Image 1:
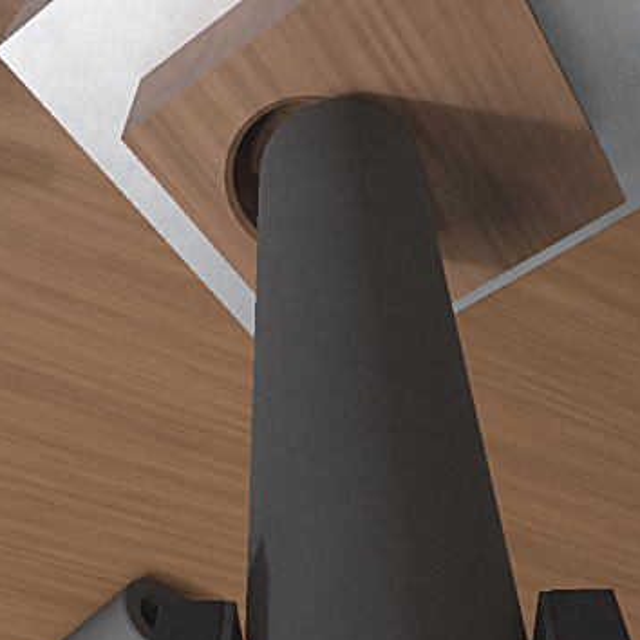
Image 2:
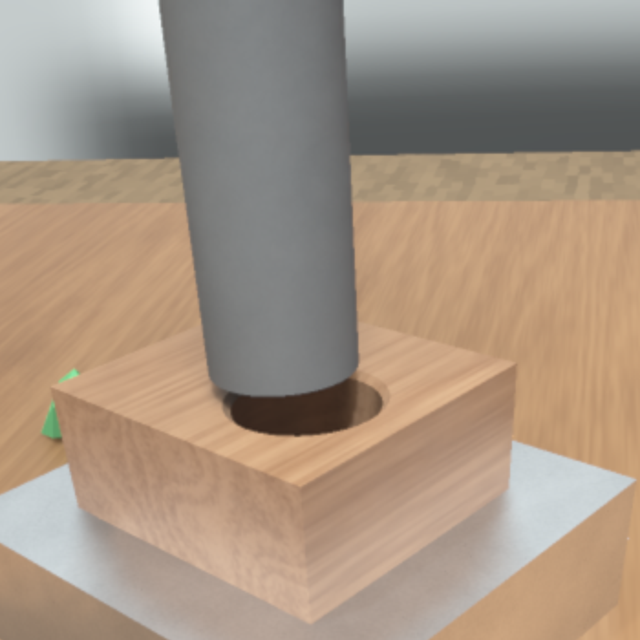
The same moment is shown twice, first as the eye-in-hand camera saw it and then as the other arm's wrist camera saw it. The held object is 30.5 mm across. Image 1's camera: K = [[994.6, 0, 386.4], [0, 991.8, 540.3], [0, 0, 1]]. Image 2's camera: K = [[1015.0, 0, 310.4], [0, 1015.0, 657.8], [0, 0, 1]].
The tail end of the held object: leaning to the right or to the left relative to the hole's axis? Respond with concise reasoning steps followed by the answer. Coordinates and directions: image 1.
Leading end at [340, 180]
50 mm back along its center line: [354, 327]
If it were straight, that would be at [345, 328]
The difference has a component of 9.5 px to the right
At about 6.51 px/mm, that's 9.5 / 6.51 = 1.5 mm
Its tail end leans asin(1.5 / 50) = 2° that way, so its leading end points to the left
Answer: right

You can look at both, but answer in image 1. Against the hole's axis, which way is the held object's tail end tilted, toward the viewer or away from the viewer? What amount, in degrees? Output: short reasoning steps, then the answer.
If it were straight, the held object would be seen about 25° from end-on
It's seen about 25° from end-on
Its tail end leans 25 - 25 = 0°
Answer: 0°

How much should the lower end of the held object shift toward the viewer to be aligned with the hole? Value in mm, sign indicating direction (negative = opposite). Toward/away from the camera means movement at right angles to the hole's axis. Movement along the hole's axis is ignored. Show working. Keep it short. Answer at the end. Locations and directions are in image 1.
Image 1: leading end at [340, 180], hole at [312, 183]
Image 2: leading end at [283, 366], hole at [305, 398]
Let g be the gap along the axis, d the offset away from image 1's camera, and s the offset to the right in image 1
s ≈ 5.5 mm
In image 1 it looks -0.8 mm out along the axis: 0.43 g + 0.9 d - 0.03 s = -0.8
In image 2 it looks 6.6 mm out along the axis: 0.92 g + 0.07 d + 0.4 s = 6.6
Solving: g = 5.0 mm, d = -3.1 mm
Answer: -3.1

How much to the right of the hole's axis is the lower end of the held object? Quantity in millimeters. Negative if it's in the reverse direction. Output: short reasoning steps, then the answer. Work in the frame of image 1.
Leading end at [340, 180], hole at [312, 183]
Gap along the axis ≈ 5.1 mm
Pushed straight in, it lands at [340, 168]
Its miss has a component of 28.2 px to the right
Scale that way ≈ 5.18 px/mm
Offset = 28.2 / 5.18 = 5.4 mm
Answer: 5.4
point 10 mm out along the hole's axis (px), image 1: [312, 208]
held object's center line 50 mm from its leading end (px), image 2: [258, 85]
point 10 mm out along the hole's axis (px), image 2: [302, 350]
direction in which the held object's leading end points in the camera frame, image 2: [0.07, 0.80, 0.59]
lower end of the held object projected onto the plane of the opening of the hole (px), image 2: [285, 390]

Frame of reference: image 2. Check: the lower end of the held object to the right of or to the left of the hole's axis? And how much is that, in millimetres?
left, 4.0 mm

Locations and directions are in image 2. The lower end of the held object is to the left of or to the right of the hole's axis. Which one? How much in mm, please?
left, 4.0 mm
